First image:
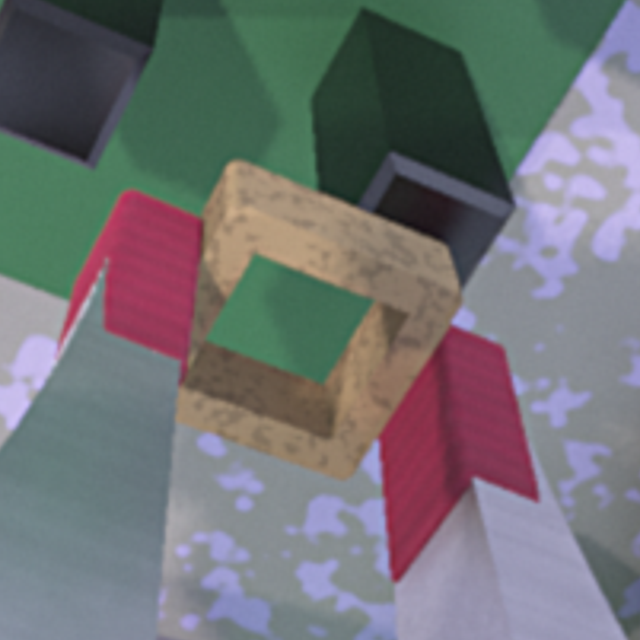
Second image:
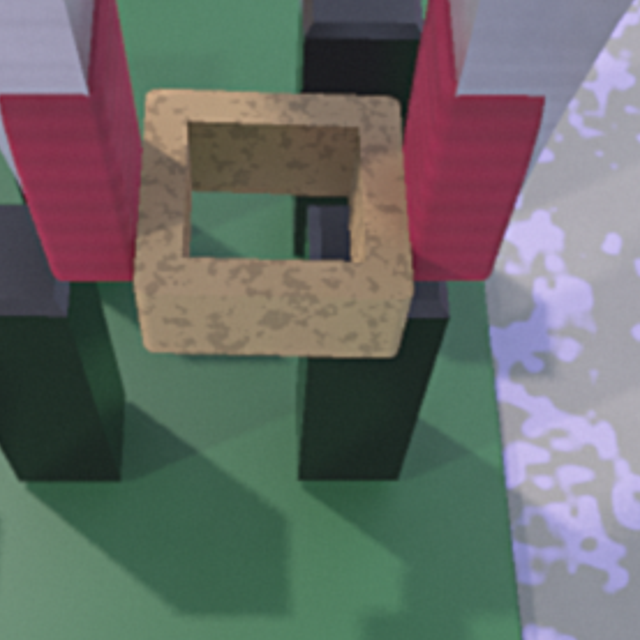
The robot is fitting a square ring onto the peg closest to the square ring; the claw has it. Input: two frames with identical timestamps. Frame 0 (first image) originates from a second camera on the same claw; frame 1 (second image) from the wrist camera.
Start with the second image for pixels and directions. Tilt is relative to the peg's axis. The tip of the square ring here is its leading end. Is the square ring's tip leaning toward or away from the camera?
It's leaning toward the camera.
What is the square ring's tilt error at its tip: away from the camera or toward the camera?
The tip is off by 2° toward the camera.
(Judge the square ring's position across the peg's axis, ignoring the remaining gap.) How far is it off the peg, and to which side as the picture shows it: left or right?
11.2 mm to the left
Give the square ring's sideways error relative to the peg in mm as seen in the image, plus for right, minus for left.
-11.2 mm
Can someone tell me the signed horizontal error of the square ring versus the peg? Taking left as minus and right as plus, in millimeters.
-11.2 mm
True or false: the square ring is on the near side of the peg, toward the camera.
True
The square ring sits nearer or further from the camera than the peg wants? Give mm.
Nearer, 8.5 mm.
